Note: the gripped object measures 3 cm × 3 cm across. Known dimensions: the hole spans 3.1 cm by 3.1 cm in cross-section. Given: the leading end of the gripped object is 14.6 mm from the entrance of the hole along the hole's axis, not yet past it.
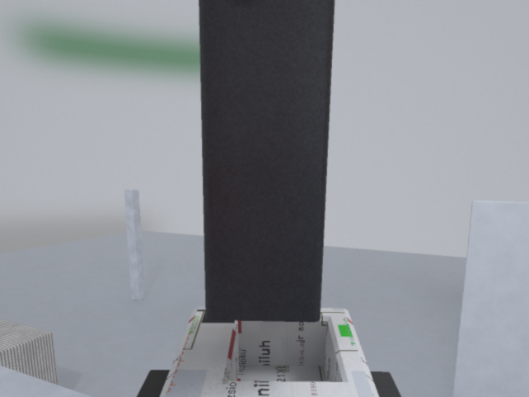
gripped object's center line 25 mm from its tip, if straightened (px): (264, 219)
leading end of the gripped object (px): (264, 300)
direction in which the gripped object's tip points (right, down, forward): [-0.02, 0.98, 0.21]
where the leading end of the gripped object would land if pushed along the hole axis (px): (264, 342)
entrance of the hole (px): (284, 344)

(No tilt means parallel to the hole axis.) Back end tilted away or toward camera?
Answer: away

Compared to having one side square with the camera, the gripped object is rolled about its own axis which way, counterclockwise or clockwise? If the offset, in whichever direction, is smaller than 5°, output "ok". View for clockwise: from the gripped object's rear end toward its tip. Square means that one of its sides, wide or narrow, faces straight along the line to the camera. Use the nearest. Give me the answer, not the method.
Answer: ok

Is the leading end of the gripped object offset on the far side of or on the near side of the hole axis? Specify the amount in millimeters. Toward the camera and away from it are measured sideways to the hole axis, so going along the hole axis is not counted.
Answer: 1 mm to the far side
